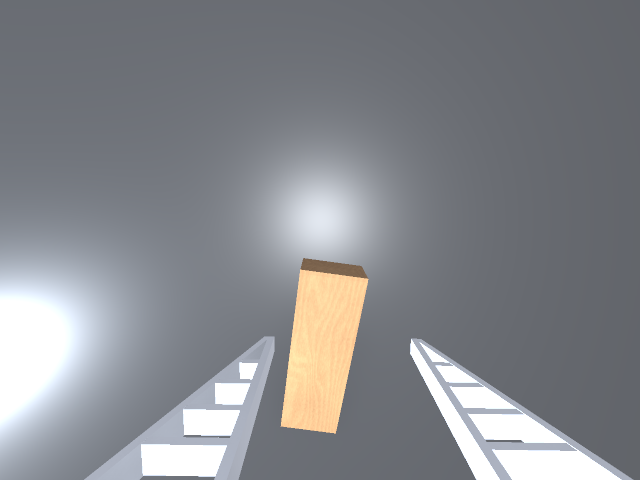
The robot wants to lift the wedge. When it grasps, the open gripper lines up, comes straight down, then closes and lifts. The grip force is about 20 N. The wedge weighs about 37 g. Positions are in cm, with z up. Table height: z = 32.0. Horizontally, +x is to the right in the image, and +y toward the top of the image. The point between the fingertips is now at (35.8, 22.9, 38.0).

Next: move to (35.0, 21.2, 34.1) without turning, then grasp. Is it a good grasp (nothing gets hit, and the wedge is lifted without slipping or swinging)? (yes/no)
no
